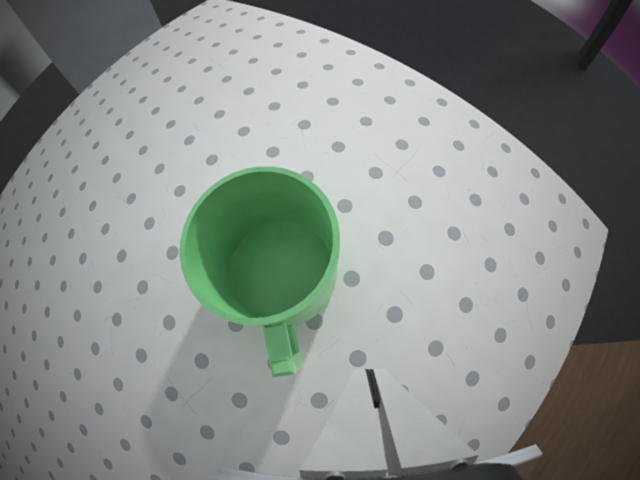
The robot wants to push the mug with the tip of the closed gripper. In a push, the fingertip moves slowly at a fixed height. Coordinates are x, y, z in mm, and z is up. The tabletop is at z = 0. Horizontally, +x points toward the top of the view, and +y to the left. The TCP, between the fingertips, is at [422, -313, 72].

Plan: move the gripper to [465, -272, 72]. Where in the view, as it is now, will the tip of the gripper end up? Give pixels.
[287, 286]

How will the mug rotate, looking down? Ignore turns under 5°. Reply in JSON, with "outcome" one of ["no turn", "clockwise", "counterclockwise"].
{"outcome": "no turn"}

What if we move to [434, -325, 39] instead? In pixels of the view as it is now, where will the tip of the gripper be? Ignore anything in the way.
[381, 343]

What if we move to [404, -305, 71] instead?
[353, 407]

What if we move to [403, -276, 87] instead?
[289, 417]

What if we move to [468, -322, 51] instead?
[377, 286]

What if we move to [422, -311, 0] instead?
[354, 358]

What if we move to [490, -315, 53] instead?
[364, 250]

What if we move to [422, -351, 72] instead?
[441, 366]

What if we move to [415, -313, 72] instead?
[368, 384]
